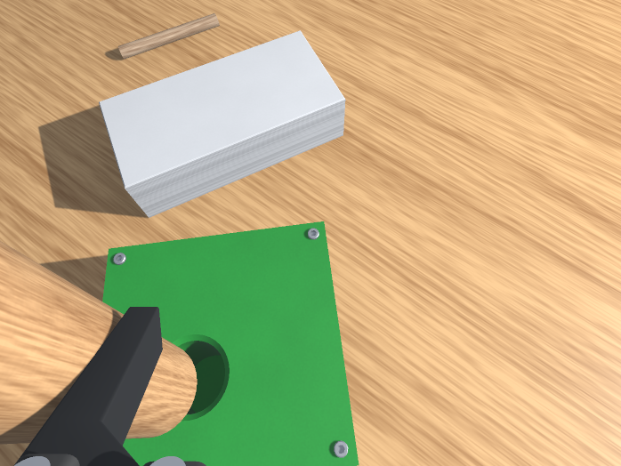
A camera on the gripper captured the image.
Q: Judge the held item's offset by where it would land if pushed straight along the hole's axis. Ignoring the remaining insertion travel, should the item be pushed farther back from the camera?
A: Yes.
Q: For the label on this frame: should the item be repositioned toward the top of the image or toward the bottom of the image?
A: Top
